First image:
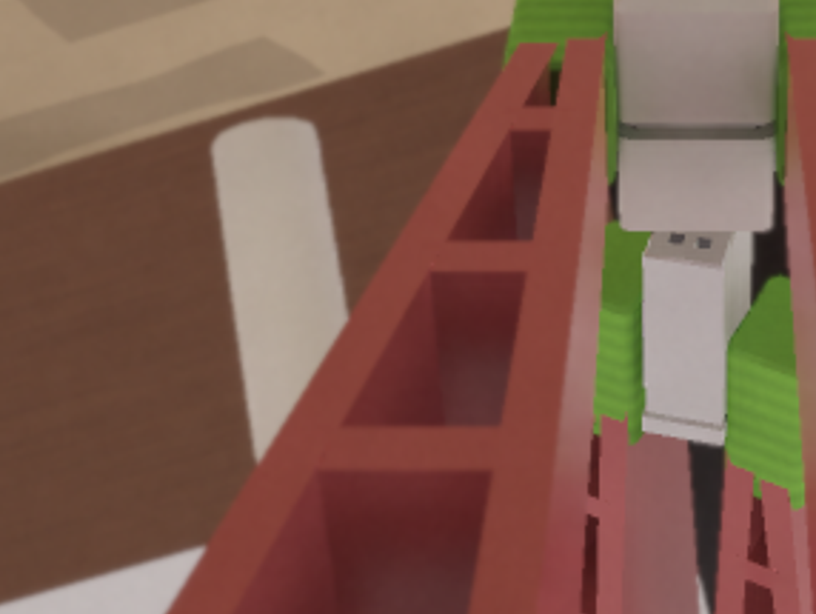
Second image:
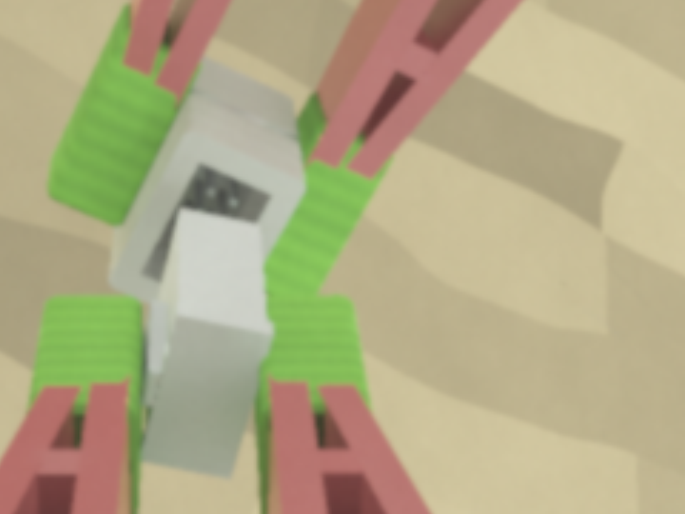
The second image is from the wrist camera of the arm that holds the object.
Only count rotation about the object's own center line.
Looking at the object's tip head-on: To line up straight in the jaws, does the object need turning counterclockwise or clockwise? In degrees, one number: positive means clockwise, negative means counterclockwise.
13
